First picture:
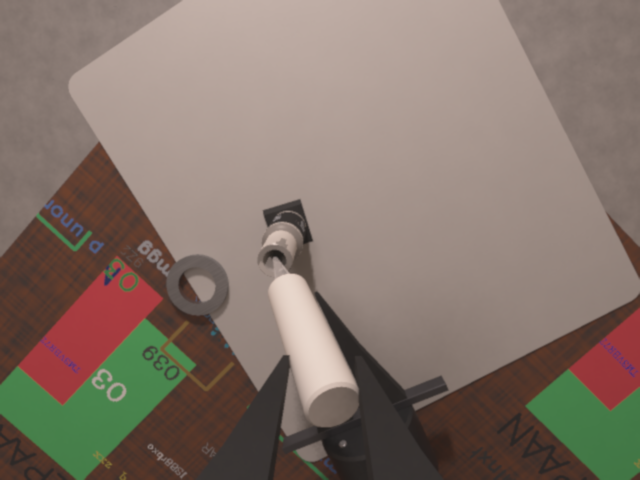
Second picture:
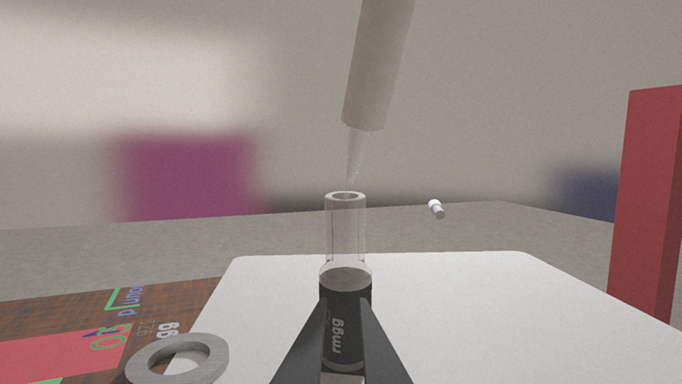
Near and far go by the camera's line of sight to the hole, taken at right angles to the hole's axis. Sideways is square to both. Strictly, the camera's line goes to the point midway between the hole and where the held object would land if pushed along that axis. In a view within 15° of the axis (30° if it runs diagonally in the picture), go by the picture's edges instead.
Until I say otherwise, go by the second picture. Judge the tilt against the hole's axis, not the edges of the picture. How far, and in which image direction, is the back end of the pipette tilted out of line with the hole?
10° to the right
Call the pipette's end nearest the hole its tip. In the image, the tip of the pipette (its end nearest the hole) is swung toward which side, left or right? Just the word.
left
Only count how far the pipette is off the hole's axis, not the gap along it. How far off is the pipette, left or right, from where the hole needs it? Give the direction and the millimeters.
1.4 mm right
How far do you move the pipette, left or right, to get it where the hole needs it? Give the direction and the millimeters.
1.4 mm left
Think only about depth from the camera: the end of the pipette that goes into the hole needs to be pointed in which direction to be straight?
Toward the camera
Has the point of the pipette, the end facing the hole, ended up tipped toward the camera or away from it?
Away from it
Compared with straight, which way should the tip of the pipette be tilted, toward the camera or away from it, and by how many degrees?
Toward the camera, 18°
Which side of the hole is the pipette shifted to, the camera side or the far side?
The far side, 1.7 mm.
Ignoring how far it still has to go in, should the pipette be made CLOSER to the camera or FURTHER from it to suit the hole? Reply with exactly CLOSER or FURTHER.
CLOSER
